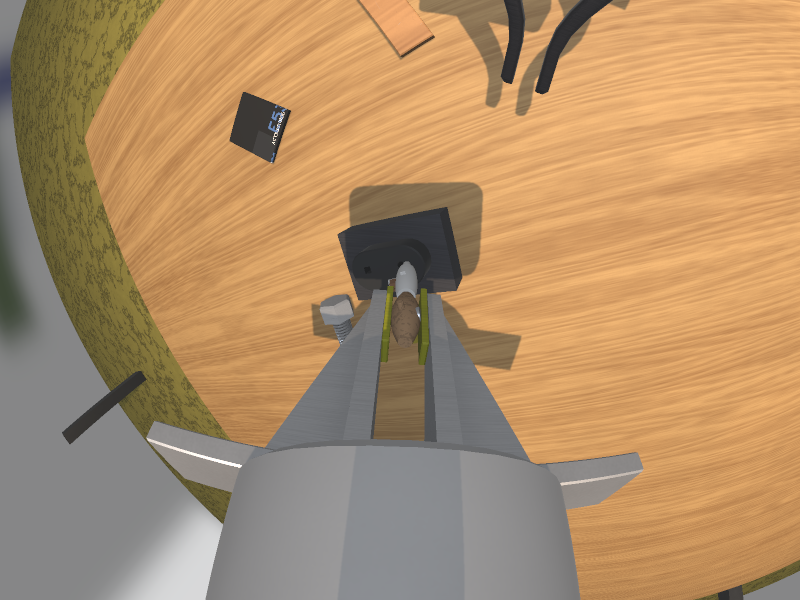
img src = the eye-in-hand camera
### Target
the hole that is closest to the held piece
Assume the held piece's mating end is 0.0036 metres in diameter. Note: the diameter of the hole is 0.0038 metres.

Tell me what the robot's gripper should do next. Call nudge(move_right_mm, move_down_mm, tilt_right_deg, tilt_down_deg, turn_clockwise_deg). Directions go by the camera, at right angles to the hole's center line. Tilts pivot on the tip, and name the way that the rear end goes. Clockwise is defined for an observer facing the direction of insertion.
nudge(-3.2, 1.3, -18, -4, 0)
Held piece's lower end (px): (406, 264)
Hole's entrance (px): (401, 265)
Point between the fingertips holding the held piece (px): (406, 297)
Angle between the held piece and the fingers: 6°
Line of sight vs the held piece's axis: 26°
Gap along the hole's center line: 1.6 mm
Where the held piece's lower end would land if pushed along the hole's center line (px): (407, 263)
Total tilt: 18°
